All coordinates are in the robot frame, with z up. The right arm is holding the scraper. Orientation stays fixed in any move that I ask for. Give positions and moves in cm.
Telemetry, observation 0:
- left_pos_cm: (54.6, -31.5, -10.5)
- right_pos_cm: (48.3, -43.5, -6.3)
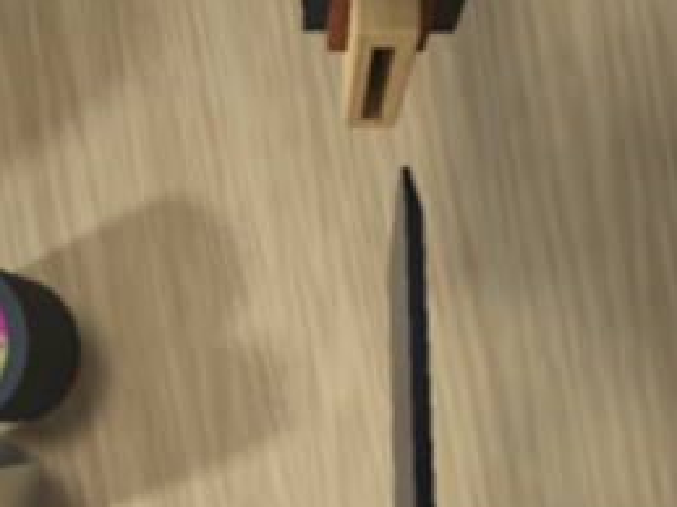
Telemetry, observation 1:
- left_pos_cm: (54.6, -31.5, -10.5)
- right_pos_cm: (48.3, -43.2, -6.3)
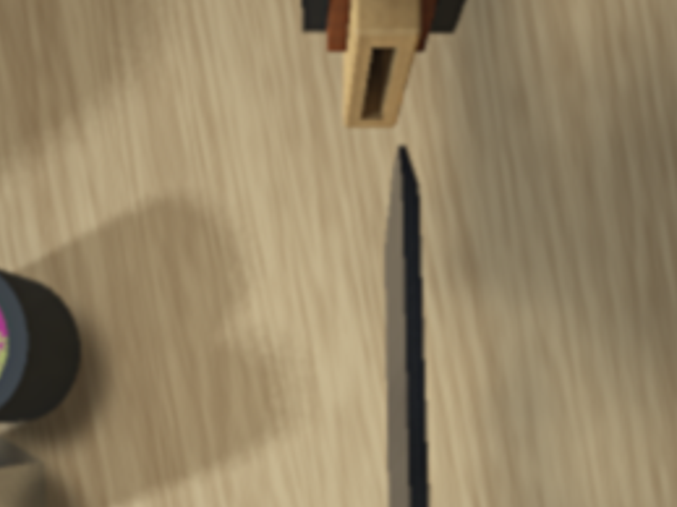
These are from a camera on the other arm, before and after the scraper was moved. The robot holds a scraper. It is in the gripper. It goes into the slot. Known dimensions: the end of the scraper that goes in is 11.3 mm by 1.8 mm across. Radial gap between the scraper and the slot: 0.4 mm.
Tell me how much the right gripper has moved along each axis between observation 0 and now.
(0.0, 0.3, 0.0)
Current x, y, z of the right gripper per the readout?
(48.3, -43.2, -6.3)
